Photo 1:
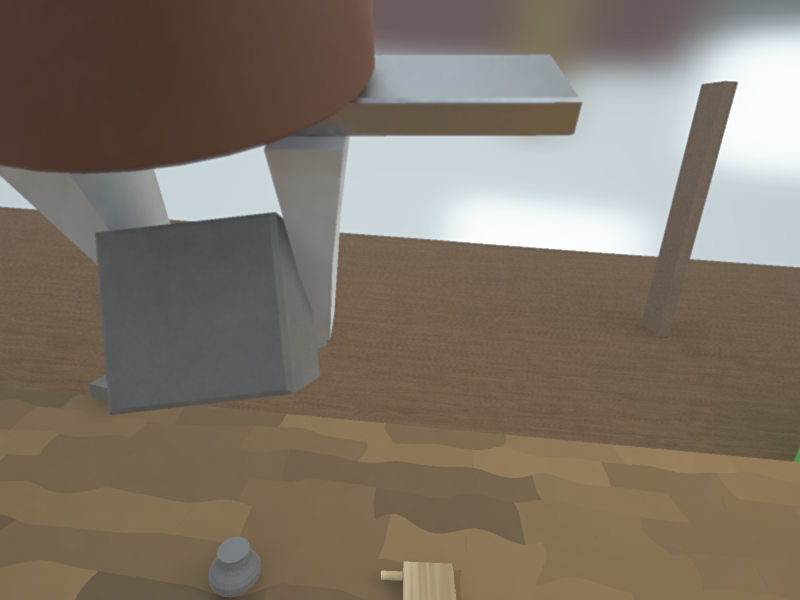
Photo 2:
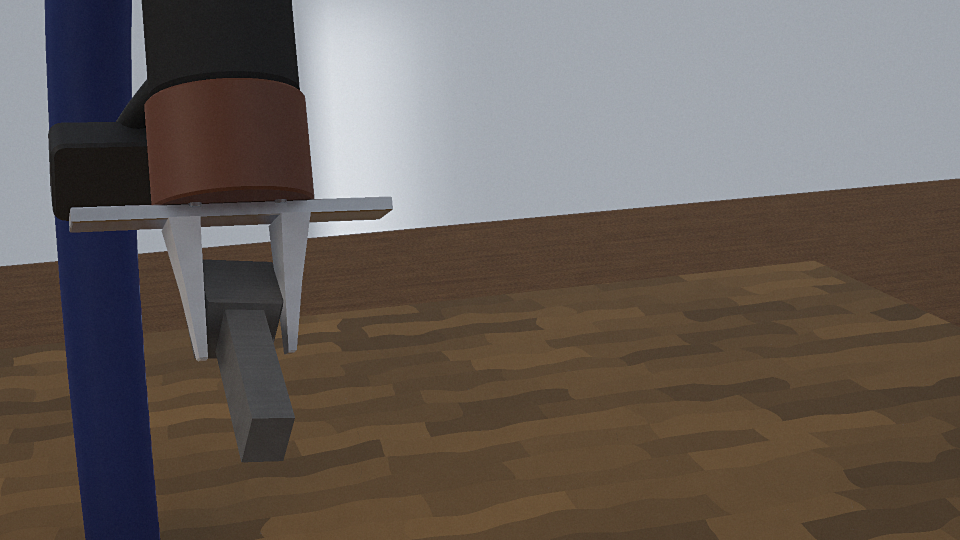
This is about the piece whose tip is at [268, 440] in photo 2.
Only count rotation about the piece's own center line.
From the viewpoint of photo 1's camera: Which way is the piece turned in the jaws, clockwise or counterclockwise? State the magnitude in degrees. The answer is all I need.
Counterclockwise, 6 deg

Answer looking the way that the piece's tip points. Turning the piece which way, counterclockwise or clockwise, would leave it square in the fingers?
Clockwise
